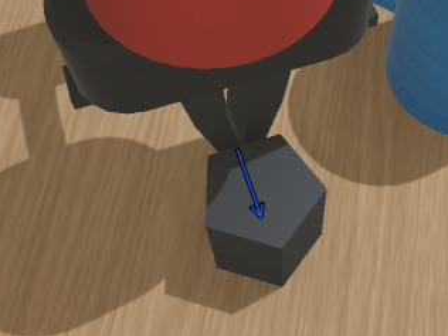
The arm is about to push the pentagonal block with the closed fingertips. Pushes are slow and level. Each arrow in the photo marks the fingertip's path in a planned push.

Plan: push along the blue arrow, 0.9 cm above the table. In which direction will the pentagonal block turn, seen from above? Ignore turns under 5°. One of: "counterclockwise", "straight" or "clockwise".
straight
